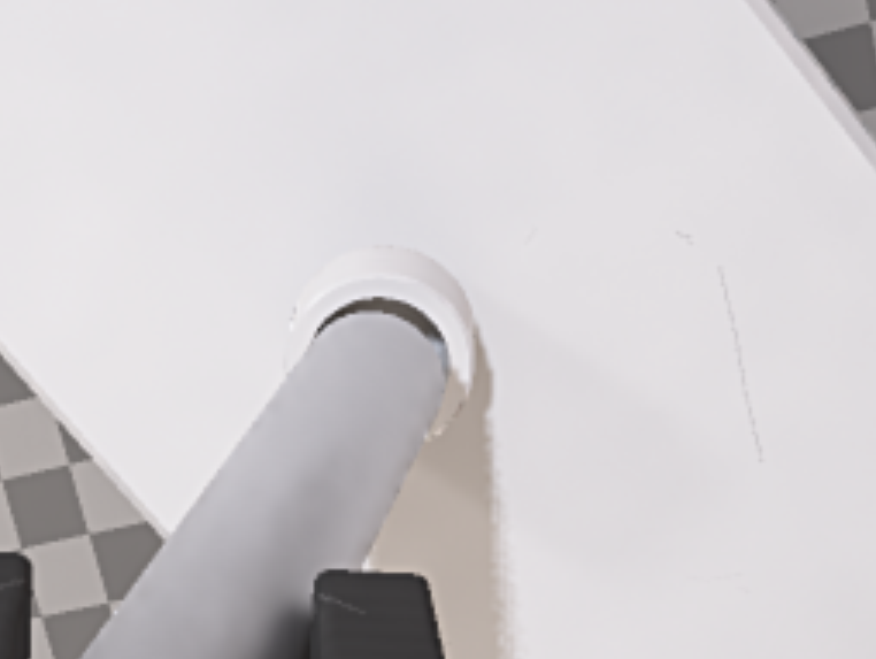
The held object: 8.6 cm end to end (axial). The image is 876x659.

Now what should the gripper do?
Tilt the held object's tail end 7° to the right, pivoting on its leading end. Move the held object 2.1 mm away from the viewer. Then slide it straight in.
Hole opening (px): [377, 366]
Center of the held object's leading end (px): [371, 382]
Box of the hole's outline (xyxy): [306, 297, 450, 434]
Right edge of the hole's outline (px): [449, 375]
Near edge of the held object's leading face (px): [382, 312]
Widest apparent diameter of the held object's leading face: 145 px
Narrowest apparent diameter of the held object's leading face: 137 px
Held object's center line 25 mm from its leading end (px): [315, 475]
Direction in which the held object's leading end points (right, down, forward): [0.29, -0.36, 0.89]
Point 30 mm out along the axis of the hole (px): [361, 479]
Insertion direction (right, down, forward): [0.17, -0.38, 0.91]
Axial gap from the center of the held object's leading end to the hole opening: 11.6 mm
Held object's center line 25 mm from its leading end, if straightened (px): [357, 482]
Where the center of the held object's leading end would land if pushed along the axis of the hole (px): [377, 343]
